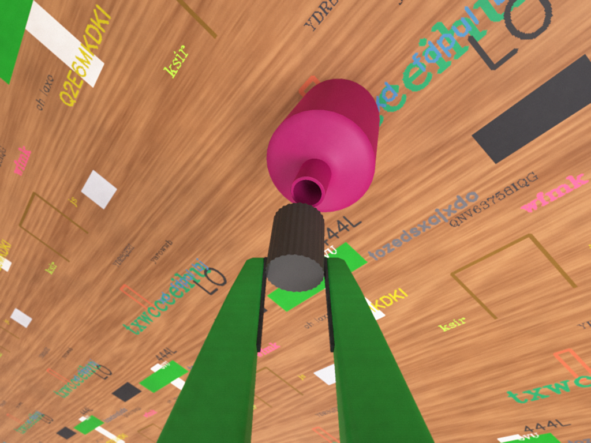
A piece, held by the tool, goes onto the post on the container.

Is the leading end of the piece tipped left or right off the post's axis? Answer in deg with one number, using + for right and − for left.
-12
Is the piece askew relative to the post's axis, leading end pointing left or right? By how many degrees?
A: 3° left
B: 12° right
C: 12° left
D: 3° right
C
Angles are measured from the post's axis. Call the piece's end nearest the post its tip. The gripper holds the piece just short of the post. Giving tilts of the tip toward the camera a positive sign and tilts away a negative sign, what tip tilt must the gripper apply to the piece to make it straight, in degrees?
-6°
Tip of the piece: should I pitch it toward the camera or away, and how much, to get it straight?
Away, 6°
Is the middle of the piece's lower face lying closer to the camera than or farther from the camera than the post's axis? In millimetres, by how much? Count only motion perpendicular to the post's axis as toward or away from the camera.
farther, 11.4 mm
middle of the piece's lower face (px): (298, 222)
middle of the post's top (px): (307, 192)
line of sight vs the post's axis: 31°
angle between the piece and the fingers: 4°
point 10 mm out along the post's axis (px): (301, 205)
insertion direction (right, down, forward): [0.23, -0.54, 0.81]
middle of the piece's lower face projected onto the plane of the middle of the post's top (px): (301, 216)
